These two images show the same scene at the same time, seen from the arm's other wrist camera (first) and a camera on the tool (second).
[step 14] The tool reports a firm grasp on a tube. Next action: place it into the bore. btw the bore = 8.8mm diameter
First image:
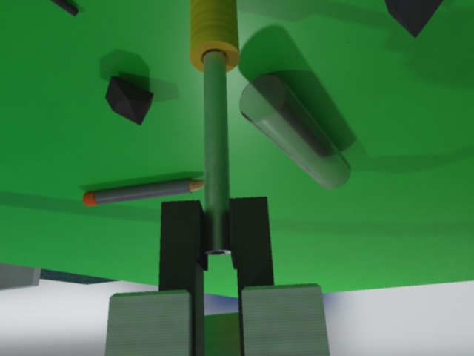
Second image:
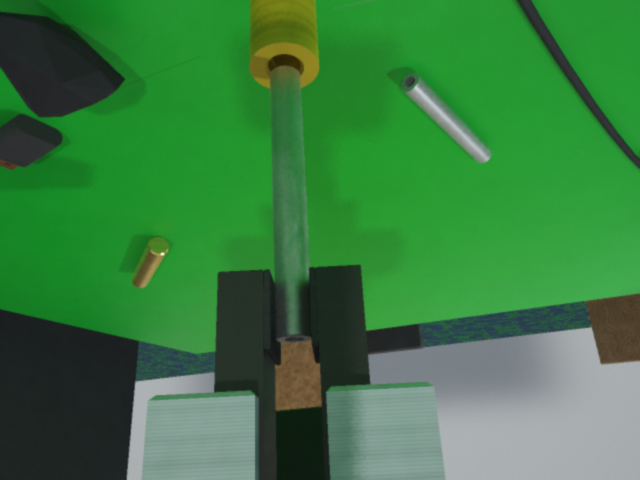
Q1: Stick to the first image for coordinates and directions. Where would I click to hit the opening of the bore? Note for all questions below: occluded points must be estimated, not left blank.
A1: (214, 58)

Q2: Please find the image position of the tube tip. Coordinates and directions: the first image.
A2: (214, 59)

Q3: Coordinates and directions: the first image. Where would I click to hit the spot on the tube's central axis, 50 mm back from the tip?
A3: (217, 187)

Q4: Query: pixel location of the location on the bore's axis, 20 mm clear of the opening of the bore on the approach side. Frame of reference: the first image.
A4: (216, 104)

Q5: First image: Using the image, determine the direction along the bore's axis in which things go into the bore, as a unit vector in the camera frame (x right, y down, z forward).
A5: [-0.05, -0.92, 0.38]

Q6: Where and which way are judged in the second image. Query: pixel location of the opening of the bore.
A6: (284, 68)

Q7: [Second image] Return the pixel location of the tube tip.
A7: (285, 76)

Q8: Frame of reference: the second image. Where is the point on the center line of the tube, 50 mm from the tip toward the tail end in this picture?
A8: (291, 249)

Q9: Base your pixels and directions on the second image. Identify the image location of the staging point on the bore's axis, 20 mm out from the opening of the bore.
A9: (286, 131)

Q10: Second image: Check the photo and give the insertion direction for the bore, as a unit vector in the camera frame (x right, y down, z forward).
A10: [-0.05, -0.92, 0.38]

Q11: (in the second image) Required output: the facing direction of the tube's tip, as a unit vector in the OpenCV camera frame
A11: [-0.06, -0.92, 0.38]

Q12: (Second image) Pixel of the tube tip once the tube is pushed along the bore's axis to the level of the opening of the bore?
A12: (284, 71)

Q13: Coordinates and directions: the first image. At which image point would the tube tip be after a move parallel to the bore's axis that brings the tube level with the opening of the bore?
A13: (214, 55)

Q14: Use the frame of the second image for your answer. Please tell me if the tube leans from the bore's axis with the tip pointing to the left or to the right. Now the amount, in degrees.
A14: left, 1 deg

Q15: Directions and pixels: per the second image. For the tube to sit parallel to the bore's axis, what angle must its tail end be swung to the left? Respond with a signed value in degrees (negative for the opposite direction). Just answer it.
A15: +1

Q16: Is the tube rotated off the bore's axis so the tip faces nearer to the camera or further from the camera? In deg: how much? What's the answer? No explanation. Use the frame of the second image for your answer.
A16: 0 deg

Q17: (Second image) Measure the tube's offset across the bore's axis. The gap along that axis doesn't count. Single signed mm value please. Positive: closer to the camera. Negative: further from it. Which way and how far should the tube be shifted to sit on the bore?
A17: 1.5

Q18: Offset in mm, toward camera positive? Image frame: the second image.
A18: -1.5 mm
